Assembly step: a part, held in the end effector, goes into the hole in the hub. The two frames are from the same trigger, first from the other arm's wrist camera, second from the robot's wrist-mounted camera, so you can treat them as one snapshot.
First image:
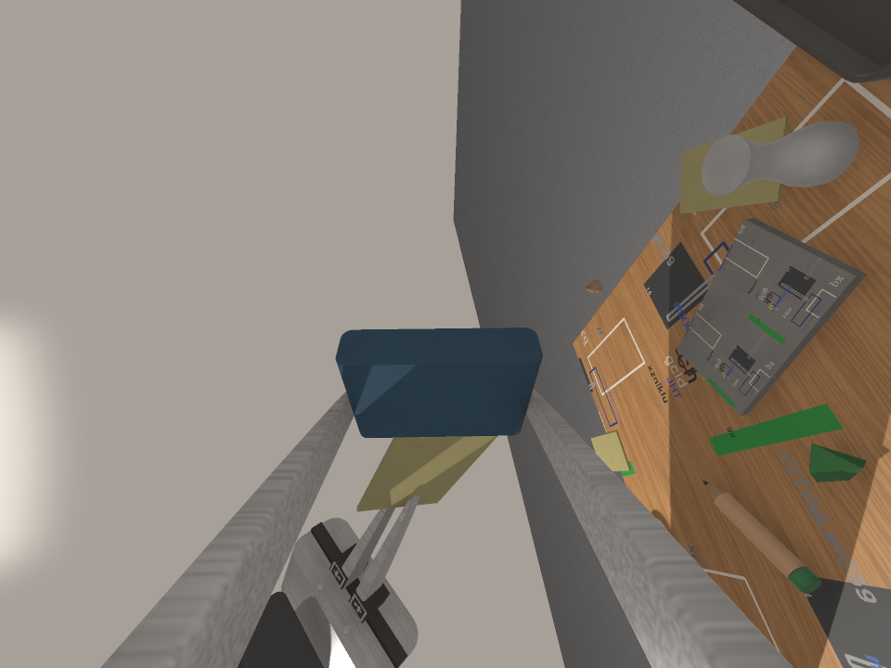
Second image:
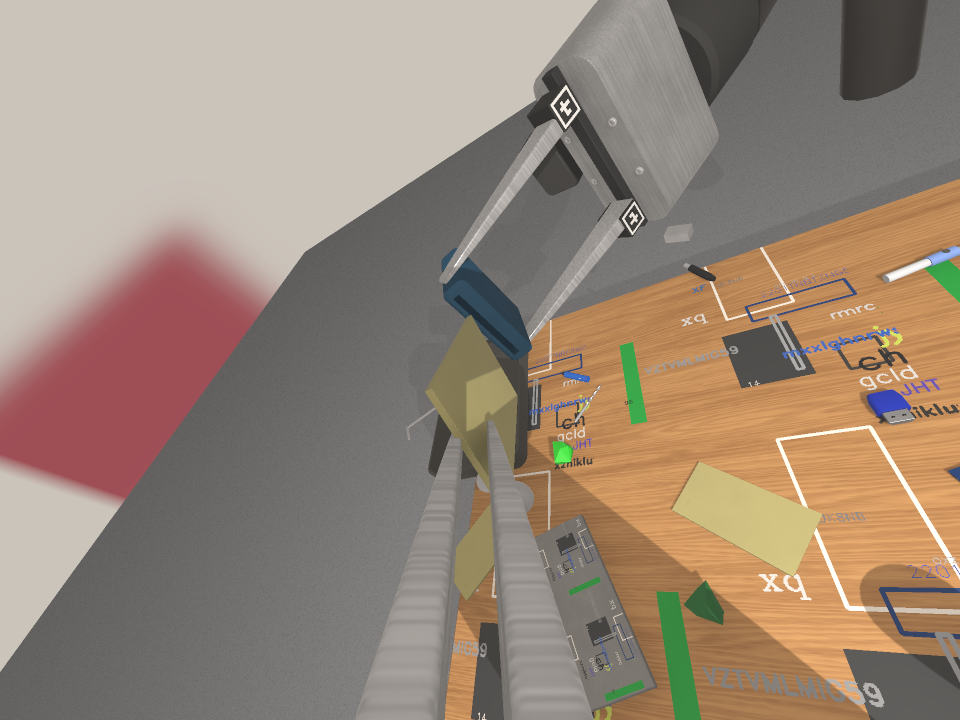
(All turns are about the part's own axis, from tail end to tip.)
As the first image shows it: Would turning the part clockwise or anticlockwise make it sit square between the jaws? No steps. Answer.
Anticlockwise
